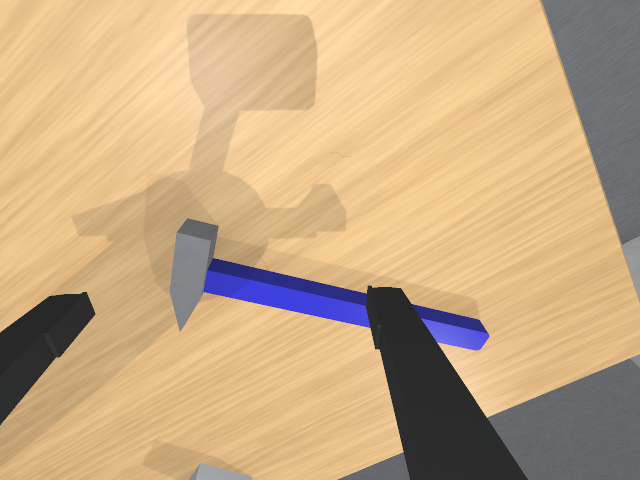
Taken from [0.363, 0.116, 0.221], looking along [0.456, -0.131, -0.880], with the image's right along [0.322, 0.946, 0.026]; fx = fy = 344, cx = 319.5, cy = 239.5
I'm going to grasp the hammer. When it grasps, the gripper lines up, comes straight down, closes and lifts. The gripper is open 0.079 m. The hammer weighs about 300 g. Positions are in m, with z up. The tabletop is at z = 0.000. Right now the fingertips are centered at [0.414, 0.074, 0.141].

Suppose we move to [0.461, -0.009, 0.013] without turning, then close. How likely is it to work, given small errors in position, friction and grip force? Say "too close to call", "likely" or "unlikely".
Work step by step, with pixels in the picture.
Open fingertips: [133, 270] and [245, 267]
Their height above the table: 0.013 m
Way in: clear.
The fingers overlap it by 0.009 m from their tips.
Width at the pads: 0.027 m
Once gripped, the pads press on it about 15° from head-on.
Weight: about 300 g
Center of mass: [218, 276], 0.015 m horizontally from the middle of where it's gripped
The pads can hold that.
Answer: likely
